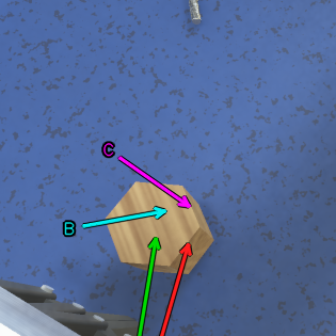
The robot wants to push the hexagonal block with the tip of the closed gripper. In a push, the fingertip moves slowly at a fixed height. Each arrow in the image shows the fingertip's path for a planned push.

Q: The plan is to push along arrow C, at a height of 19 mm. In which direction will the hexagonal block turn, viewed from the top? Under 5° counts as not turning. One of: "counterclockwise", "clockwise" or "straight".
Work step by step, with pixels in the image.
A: The push goes from [120, 157] to [188, 205].
In the image, it goes mostly right.
The center of mass is at [163, 230].
The push's line passes above the center of mass.
Pushing right, above the center of mass, turns it clockwise.
Answer: clockwise
